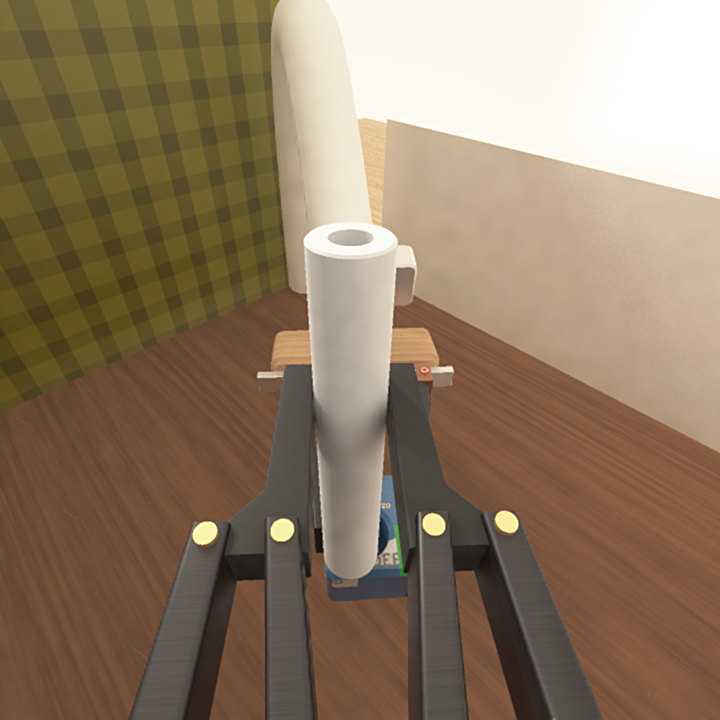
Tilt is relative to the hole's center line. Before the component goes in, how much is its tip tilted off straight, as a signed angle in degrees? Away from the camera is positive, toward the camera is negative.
-8°

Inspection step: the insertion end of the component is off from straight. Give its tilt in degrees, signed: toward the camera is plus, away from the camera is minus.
8°

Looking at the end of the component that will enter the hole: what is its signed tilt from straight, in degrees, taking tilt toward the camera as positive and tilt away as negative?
8°

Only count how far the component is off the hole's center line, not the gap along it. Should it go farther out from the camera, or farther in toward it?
Farther out from the camera, 11 mm.

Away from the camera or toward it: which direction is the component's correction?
Away from the camera.

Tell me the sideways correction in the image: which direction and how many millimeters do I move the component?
Right, 5 mm

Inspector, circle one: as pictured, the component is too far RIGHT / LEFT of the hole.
Left
